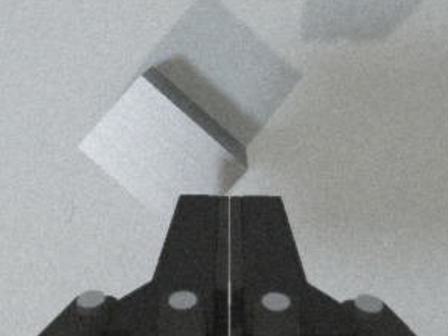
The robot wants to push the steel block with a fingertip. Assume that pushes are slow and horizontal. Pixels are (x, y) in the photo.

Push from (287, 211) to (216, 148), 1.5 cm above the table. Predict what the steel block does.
It slides, and turns counterclockwise by about 20° (seen from above).
